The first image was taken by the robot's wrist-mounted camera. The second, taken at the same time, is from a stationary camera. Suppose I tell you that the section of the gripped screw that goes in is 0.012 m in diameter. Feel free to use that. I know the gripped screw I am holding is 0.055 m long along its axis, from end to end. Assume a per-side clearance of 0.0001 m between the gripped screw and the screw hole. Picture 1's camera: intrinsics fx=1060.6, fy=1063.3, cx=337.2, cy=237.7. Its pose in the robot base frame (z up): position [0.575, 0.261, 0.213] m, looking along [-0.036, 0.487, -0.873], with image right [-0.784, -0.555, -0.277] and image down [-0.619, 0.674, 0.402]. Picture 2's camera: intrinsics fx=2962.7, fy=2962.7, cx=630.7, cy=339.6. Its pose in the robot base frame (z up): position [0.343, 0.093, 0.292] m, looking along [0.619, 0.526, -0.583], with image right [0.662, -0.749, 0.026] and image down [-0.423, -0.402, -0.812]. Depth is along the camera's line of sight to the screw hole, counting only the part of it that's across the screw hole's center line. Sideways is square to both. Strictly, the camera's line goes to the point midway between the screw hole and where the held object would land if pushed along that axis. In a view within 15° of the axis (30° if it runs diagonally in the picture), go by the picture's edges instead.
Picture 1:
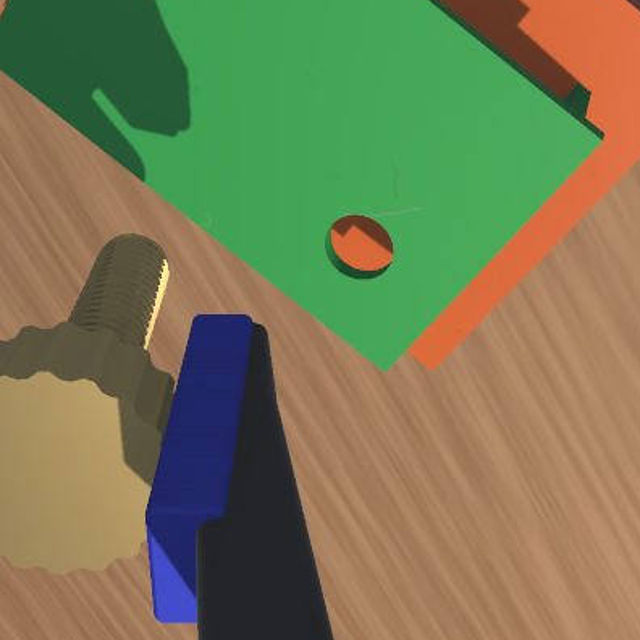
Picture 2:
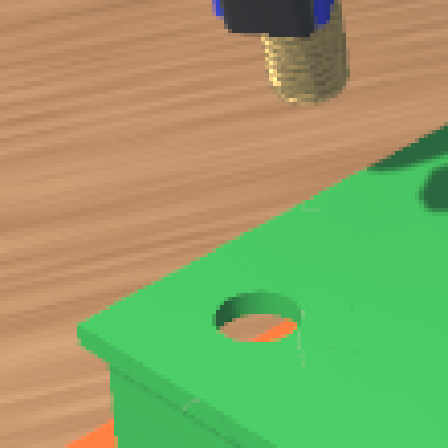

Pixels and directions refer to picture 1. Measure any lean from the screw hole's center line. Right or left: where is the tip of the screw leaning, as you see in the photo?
left
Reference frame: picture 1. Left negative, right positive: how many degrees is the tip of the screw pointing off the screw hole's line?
-13°
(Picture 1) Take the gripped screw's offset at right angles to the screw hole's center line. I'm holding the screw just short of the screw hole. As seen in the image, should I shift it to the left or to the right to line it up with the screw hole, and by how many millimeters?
To the right, 26.9 mm
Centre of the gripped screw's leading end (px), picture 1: (134, 265)
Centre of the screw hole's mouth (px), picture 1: (358, 247)
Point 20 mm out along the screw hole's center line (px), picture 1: (325, 300)
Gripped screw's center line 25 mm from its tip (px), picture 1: (103, 343)
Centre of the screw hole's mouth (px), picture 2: (257, 317)
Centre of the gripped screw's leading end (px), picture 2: (309, 76)
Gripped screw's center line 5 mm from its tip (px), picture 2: (305, 52)
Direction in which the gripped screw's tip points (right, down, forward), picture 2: [0.01, 0.62, 0.79]
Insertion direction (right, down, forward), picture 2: [-0.03, 0.81, 0.58]
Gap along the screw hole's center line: 19.5 mm
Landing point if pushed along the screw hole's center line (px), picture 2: (313, 191)
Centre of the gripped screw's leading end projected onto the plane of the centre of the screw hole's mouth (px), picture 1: (182, 218)
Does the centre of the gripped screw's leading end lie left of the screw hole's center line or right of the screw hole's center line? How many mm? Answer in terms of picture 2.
Right, 8.8 mm
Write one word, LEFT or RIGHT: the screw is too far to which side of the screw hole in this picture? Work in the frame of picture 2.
RIGHT
